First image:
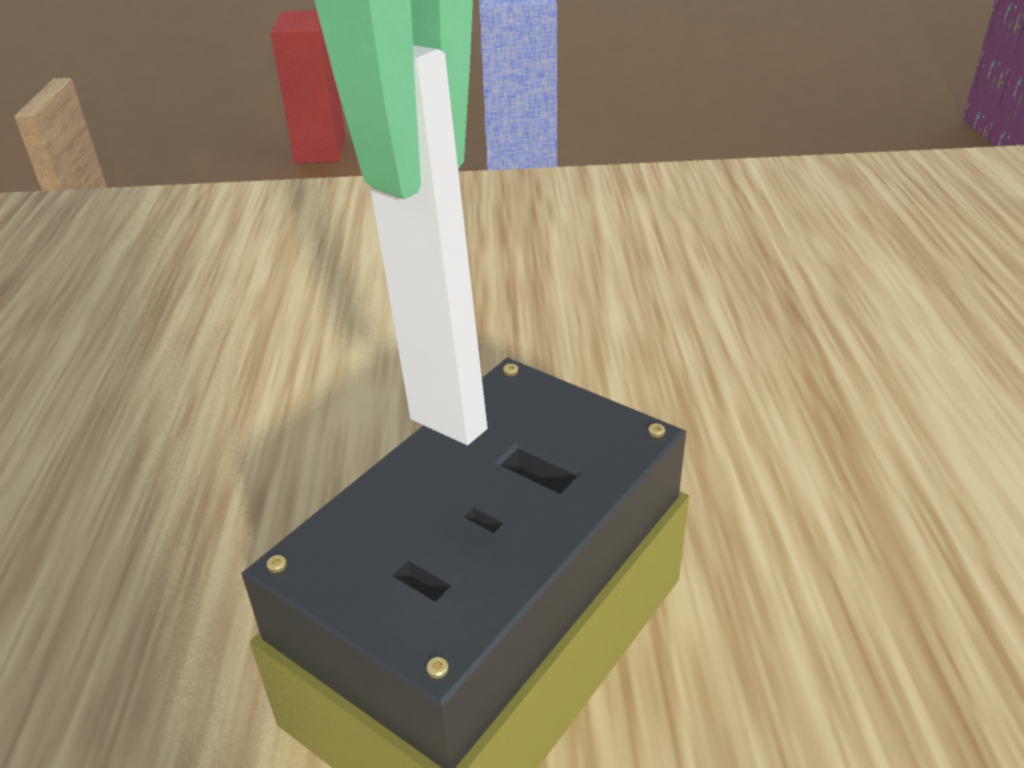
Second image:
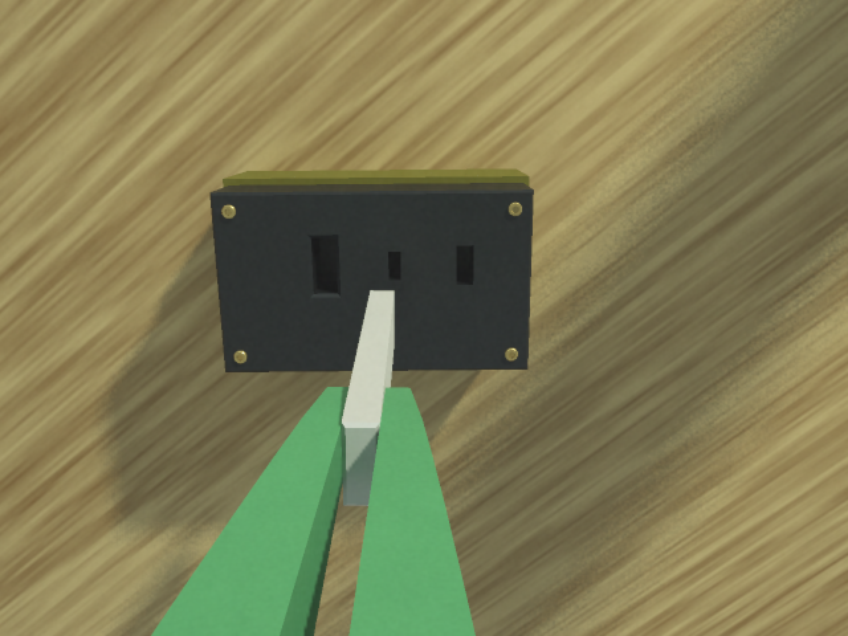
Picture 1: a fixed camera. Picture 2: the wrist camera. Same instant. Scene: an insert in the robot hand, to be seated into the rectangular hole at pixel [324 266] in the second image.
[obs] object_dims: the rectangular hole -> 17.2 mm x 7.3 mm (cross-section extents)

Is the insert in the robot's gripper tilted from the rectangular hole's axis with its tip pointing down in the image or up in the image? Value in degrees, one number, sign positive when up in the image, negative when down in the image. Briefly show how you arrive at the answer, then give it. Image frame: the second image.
Tip at [382, 318]
50 mm back along its center line: [371, 393]
If it were straight, that would be at [370, 382]
The difference has a component of 11.5 px down in the image
At about 4.44 px/mm, that's 11.5 / 4.44 = 2.6 mm
Its back end leans asin(2.6 / 50) = 3° that way, so its tip points up in the image
Answer: 3
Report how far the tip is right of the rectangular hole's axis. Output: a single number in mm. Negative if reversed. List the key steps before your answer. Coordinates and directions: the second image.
Tip at [382, 318], rectangular hole at [324, 266]
Gap along the axis ≈ 20.4 mm
Pushed straight in, it lands at [385, 300]
Its miss has a component of 60.7 px right
Scale that way ≈ 3.31 px/mm
Offset = 60.7 / 3.31 = 18.3 mm
Answer: 18.3
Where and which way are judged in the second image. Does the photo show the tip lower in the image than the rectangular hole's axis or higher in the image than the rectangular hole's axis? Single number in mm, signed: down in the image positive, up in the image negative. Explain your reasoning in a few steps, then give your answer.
Tip at [382, 318], rectangular hole at [324, 266]
Gap along the axis ≈ 20.4 mm
Pushed straight in, it lands at [385, 300]
Its miss has a component of 33.6 px down in the image
Scale that way ≈ 3.23 px/mm
Offset = 33.6 / 3.23 = 10.4 mm
Answer: 10.4
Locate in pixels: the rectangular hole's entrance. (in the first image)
[538, 467]
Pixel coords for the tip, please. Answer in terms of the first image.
[448, 426]
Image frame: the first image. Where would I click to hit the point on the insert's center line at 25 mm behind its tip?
[434, 329]
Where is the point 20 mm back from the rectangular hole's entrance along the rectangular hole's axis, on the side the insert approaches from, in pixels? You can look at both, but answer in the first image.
[536, 401]
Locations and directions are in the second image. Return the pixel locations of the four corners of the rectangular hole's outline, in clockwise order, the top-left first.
[310, 238], [335, 238], [337, 294], [313, 294]
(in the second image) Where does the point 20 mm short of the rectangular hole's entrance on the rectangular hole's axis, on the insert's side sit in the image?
[314, 281]
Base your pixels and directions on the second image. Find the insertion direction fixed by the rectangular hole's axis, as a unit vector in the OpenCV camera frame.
[-0.01, -0.27, 0.96]
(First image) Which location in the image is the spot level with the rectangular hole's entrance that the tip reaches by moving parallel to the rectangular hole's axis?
[455, 493]
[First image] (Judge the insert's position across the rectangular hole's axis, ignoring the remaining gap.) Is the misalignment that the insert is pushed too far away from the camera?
No
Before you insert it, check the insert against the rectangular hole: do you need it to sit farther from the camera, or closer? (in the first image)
Farther
